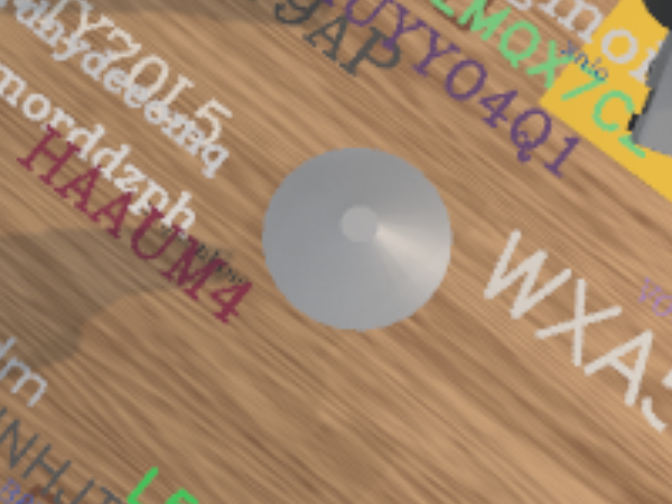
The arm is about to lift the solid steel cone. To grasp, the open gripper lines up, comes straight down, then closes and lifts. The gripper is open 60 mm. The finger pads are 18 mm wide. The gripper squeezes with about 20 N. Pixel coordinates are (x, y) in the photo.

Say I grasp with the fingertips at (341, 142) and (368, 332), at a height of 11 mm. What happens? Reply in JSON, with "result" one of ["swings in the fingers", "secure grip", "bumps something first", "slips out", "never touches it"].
{"result": "slips out"}
